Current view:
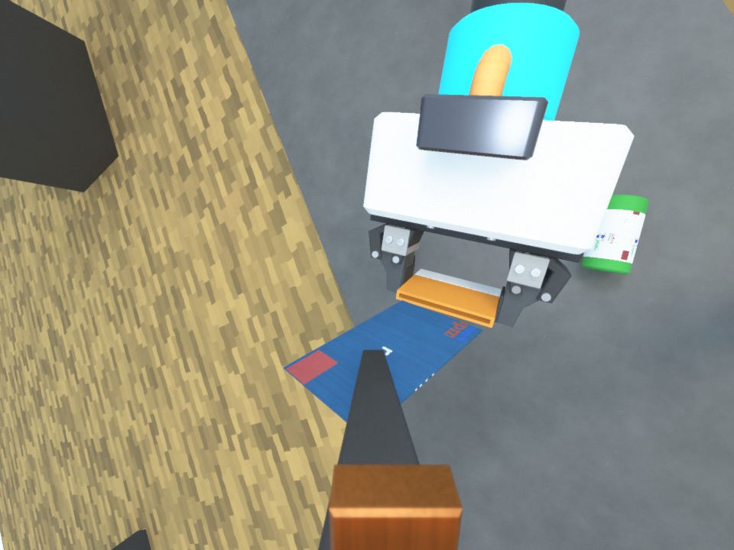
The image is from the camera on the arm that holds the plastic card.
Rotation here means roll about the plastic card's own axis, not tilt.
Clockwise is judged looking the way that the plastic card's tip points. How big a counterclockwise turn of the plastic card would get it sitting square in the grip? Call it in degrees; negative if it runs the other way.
+2
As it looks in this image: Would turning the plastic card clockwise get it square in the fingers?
No
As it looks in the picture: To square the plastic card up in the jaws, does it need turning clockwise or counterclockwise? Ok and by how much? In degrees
Counterclockwise, 2°
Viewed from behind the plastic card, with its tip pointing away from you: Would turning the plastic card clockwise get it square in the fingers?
No
